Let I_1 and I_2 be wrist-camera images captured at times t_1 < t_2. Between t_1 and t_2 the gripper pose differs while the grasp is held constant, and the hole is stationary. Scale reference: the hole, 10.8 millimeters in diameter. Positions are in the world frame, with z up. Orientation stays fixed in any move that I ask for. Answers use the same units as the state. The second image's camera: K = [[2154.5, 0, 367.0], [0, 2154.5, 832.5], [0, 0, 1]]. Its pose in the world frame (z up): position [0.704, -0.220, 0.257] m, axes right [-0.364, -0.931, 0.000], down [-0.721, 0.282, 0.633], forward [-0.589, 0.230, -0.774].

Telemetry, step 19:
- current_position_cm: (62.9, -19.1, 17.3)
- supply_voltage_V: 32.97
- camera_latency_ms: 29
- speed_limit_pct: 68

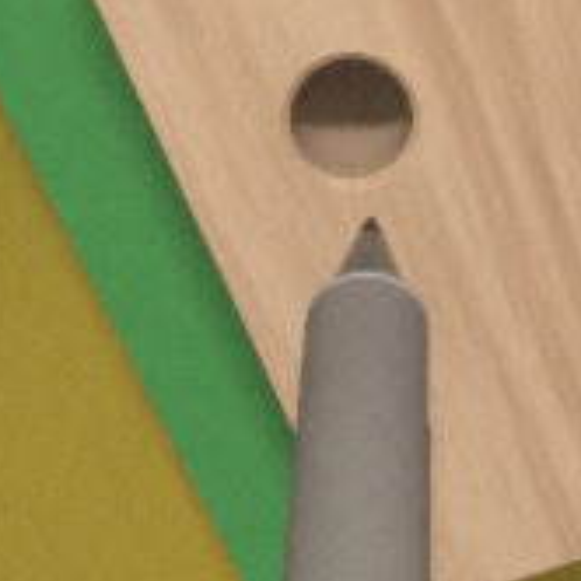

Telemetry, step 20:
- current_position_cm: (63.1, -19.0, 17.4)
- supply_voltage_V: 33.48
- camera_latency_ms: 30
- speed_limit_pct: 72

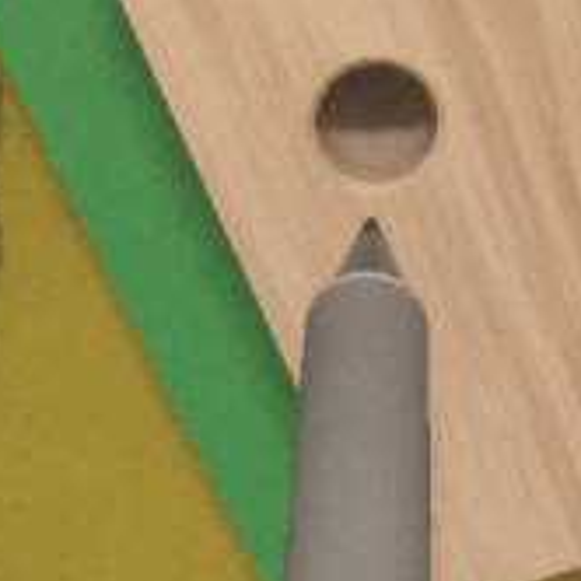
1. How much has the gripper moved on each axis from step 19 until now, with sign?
(0.2, 0.1, 0.1)
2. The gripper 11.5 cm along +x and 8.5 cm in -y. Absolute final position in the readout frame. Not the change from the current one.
(74.6, -27.5, 17.4)
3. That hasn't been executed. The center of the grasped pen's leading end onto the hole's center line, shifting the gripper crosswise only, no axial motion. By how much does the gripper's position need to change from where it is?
(0.7, -0.3, 0.0)
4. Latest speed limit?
72%
